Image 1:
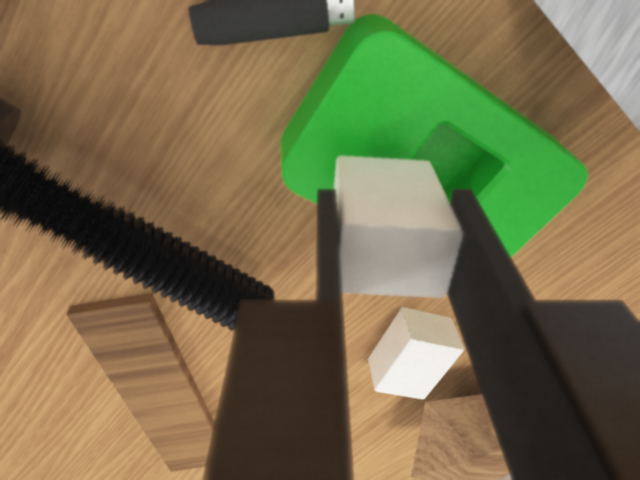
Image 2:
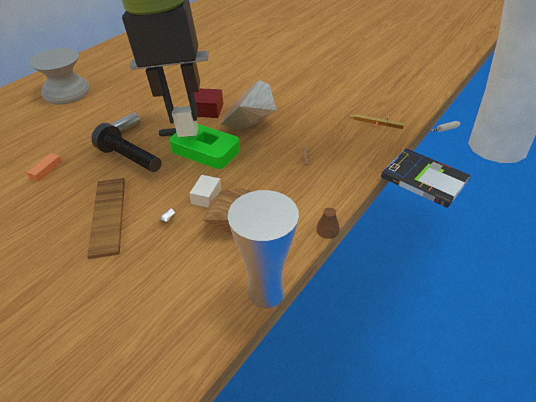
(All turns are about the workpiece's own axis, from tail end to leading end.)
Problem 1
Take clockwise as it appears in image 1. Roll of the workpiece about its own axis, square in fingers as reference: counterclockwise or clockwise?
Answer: clockwise

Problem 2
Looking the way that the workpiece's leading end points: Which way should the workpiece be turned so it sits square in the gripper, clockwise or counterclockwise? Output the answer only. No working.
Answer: counterclockwise

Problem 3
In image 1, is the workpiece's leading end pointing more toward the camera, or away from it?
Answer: away

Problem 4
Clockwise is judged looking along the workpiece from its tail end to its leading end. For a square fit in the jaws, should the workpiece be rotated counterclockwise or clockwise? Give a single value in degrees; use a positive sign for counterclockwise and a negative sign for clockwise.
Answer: 3.5
